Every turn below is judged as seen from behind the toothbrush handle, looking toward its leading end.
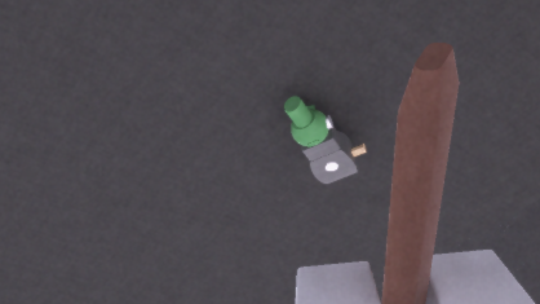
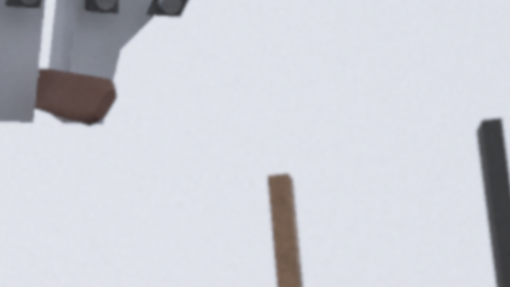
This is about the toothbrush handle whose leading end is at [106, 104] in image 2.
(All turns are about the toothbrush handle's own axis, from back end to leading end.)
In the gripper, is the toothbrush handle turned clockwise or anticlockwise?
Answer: anticlockwise
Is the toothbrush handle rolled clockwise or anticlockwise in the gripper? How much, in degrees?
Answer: anticlockwise, 29°
